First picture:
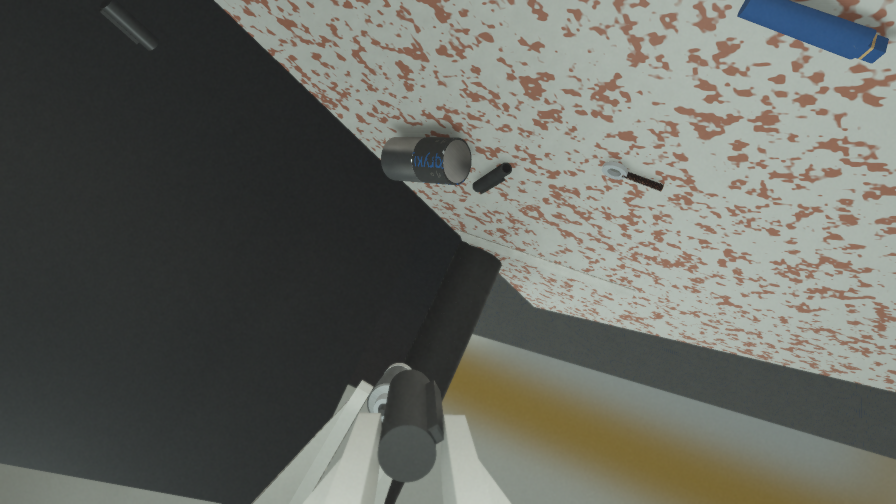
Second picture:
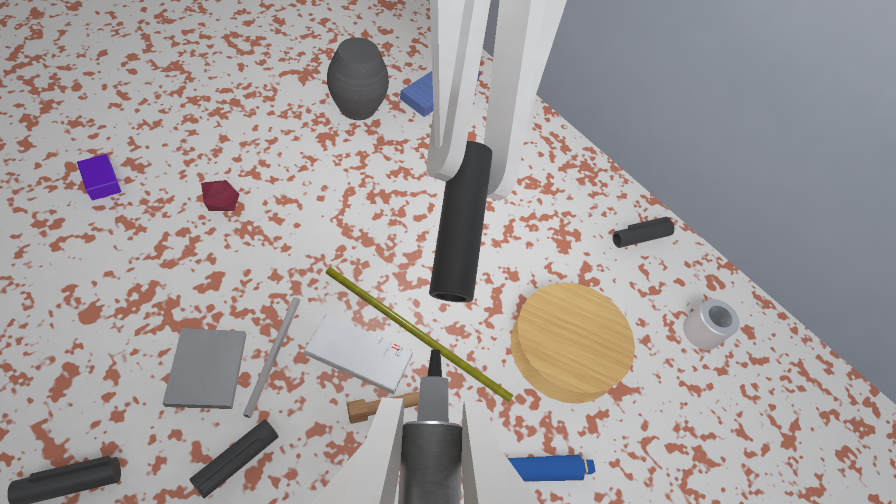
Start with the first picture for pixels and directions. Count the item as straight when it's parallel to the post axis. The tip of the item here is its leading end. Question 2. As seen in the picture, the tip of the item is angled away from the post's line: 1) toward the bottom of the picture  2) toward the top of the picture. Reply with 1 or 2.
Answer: 2

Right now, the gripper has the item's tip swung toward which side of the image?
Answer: Left

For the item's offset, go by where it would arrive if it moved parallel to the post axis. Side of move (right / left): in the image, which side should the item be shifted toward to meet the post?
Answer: Left

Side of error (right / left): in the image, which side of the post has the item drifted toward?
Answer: Right

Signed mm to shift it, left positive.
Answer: 9.6 mm

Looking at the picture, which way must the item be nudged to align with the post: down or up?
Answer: Down

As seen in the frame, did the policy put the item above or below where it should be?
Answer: Above

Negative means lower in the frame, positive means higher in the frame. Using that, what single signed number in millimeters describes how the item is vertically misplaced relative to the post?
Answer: +9.5 mm
